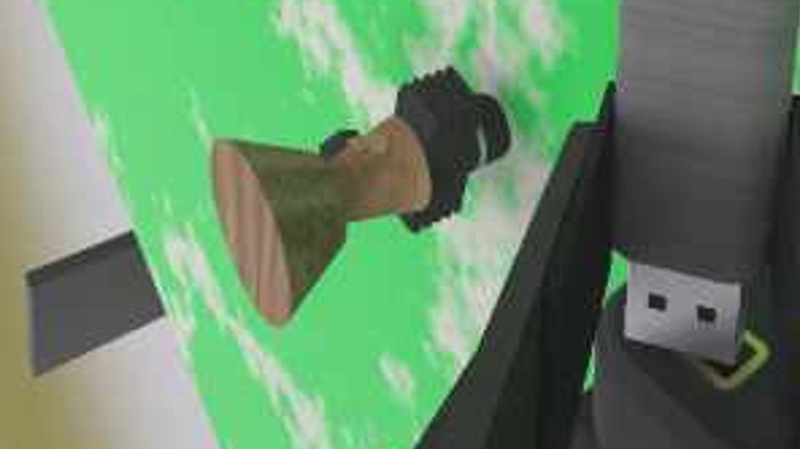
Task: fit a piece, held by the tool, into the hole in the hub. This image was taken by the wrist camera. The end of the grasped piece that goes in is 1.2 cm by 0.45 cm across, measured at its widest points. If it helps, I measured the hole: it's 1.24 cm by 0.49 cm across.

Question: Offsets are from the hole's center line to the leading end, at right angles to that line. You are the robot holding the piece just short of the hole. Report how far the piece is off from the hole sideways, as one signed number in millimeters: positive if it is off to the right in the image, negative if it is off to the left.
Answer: -1.7 mm
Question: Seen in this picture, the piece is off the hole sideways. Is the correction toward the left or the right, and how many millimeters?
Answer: Toward the right, 1.7 mm
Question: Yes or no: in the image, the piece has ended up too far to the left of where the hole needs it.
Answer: Yes
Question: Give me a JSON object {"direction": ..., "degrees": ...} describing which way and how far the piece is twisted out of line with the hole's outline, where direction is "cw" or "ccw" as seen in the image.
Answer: {"direction": "ccw", "degrees": 28}
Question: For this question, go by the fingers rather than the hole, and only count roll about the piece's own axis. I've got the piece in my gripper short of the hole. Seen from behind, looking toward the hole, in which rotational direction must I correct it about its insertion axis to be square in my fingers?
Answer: Counter-clockwise
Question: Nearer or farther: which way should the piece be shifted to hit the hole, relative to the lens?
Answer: Farther
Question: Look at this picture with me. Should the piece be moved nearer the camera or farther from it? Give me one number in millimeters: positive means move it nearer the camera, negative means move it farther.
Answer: -1.7 mm
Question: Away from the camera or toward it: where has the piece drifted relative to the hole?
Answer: Toward it
